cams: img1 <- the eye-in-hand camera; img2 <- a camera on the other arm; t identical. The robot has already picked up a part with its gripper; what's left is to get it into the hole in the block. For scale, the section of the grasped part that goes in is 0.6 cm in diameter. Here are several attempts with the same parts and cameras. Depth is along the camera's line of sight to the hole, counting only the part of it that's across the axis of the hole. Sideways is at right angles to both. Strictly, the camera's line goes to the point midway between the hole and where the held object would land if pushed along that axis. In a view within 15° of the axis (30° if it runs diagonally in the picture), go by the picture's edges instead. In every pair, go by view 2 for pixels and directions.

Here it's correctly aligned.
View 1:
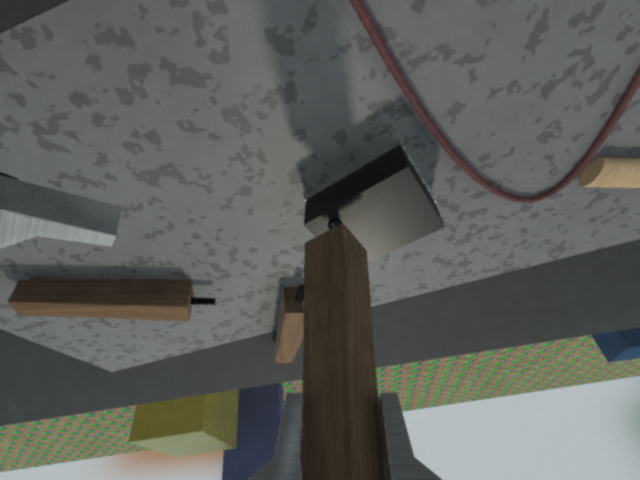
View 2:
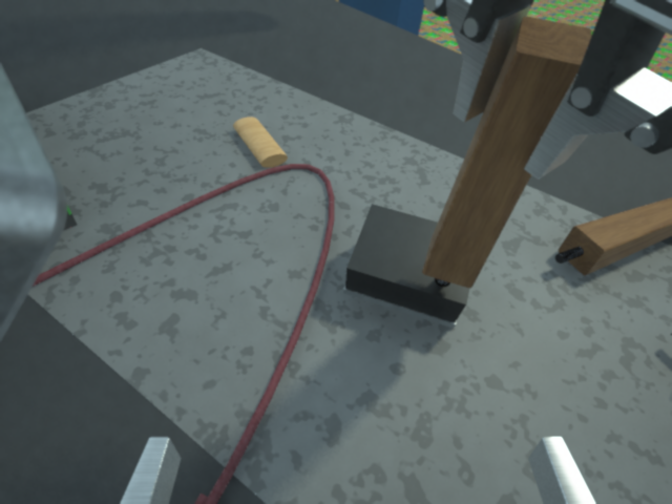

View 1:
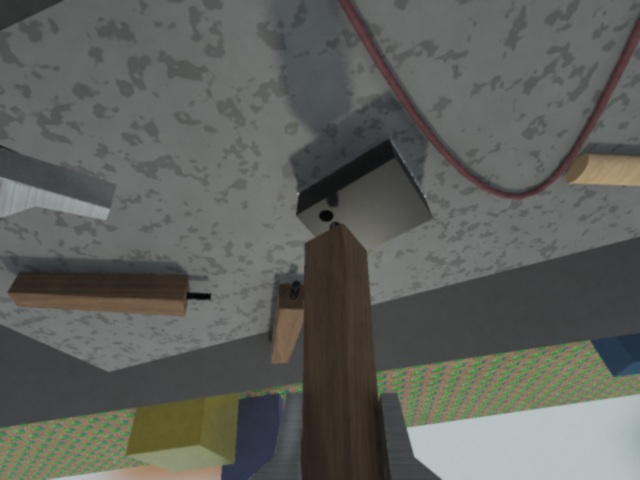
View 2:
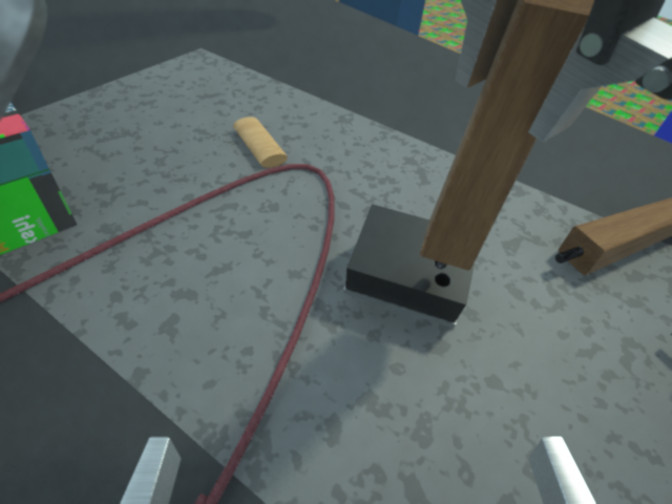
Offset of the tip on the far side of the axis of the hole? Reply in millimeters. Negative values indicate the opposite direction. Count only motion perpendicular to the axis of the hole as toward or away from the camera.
+2
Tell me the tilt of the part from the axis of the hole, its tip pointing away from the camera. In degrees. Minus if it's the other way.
-2
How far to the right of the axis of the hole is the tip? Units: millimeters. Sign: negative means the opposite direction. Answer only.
-4
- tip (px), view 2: (440, 264)
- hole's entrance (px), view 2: (442, 279)
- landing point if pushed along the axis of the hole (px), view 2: (436, 272)
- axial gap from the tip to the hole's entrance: 8 mm
